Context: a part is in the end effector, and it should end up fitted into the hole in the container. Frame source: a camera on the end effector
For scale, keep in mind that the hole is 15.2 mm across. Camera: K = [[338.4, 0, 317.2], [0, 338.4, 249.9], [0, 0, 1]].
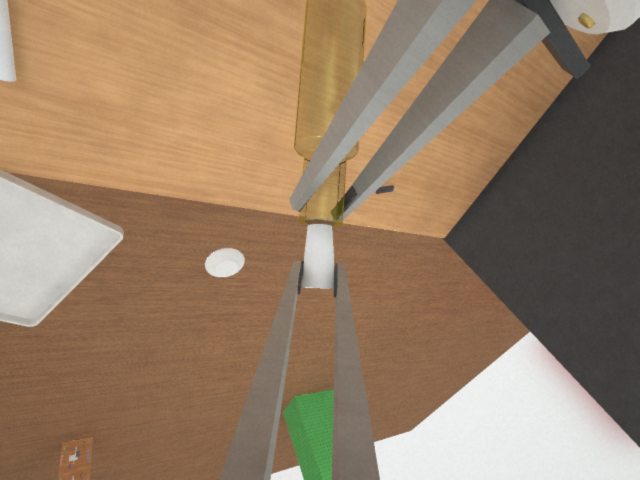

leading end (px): [319, 226]
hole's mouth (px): [320, 222]
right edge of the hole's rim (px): [336, 223]
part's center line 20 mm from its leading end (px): [318, 266]
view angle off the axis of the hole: 79 degrees
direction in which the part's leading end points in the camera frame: [0.03, -0.99, 0.12]

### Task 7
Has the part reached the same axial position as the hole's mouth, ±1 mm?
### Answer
yes
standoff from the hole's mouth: 0.4 mm
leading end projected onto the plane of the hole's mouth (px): [319, 225]
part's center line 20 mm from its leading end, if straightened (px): [317, 266]

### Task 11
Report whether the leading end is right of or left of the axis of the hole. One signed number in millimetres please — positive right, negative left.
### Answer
-0.3

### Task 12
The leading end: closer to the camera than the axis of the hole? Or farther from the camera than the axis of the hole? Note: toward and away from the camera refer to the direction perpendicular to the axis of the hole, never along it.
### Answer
farther

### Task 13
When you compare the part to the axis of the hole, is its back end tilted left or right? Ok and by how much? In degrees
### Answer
2 degrees right

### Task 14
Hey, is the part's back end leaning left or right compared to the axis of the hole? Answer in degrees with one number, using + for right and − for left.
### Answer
2
